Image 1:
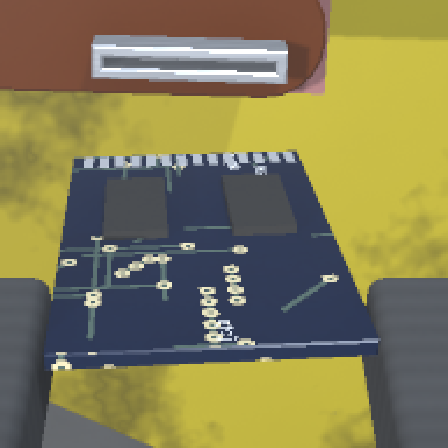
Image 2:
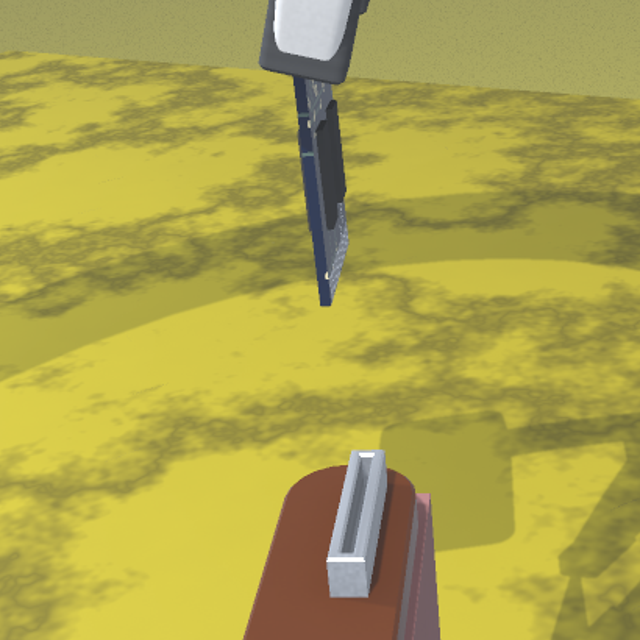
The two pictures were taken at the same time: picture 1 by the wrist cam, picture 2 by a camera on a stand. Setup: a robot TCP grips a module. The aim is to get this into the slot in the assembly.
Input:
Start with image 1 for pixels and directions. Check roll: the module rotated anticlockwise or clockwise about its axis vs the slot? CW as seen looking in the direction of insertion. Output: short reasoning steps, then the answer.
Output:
Across its tip, its midline runs from [74, 162] to [296, 155]
Matched to the slot, that would run from [74, 158] to [296, 159]
So it's rolled about 2° anticlockwise
Final answer: Anticlockwise

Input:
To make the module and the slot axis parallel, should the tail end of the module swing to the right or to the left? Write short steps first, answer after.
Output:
Tip at [186, 159]
30 mm back along its center line: [201, 268]
If it were straight, that would be at [182, 276]
The difference has a component of 18.7 px to the right
At about 9.74 px/mm, that's 18.7 / 9.74 = 1.9 mm
Its tail end leans asin(1.9 / 30) = 4° that way, so its tip points to the left
Final answer: Left

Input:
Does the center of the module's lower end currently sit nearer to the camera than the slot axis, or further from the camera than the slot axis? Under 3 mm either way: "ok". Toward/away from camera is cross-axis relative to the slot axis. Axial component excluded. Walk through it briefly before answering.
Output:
Image 1: tip at [186, 159], slot at [189, 65]
Image 2: tip at [335, 273], slot at [357, 500]
Let g be the gap along the axis, d the offset away from image 1's camera, and s the offset to the right in image 1
s ≈ -0.1 mm
In image 1 it looks 12.3 mm out along the axis: 0.31 g + 0.95 d = 12.3
In image 2 it looks 34.2 mm out along the axis: 0.85 g - 0.08 d + 0.52 s = 34.2
Solving: g = 40.3 mm, d = -0.2 mm
Final answer: ok

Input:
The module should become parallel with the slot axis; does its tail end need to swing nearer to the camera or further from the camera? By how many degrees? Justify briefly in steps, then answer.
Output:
If it were straight, the module would be seen about 23° from end-on
It's seen about 22° from end-on
Its tail end leans 23 - 22 = 1° nearer to the camera, so its tip points further from the camera
Final answer: Further, 1°
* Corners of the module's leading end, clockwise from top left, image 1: [74, 156], [296, 150], [296, 161], [74, 168]
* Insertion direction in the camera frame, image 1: [-0.01, -0.29, 0.96]
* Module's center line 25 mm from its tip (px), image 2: [317, 112]
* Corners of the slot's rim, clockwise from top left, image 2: [361, 454], [372, 454], [353, 551], [340, 551]
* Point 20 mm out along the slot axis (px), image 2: [347, 391]
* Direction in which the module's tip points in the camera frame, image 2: [0.10, 0.94, 0.33]
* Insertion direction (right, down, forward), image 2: [0.08, 0.92, 0.39]
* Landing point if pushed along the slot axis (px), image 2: [357, 500]
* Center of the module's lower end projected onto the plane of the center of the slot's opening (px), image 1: [189, 65]
